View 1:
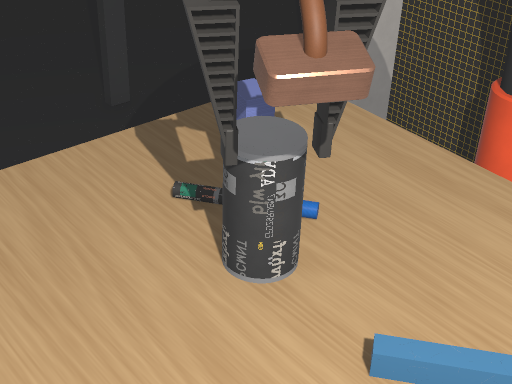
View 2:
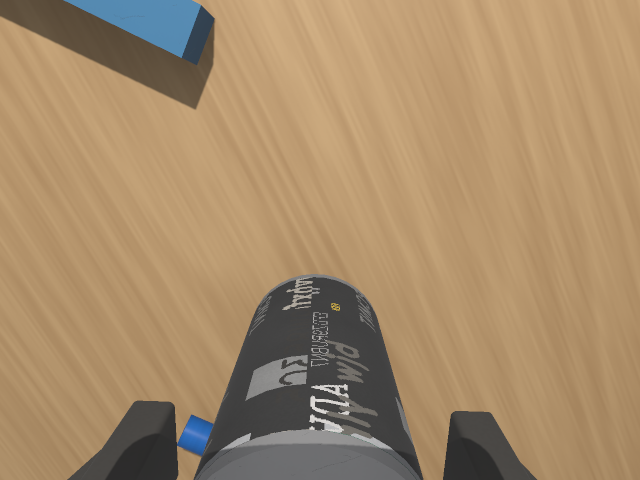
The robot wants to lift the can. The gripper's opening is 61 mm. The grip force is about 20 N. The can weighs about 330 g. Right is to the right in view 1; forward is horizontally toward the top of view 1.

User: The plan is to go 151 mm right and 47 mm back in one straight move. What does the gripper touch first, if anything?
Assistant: Nothing
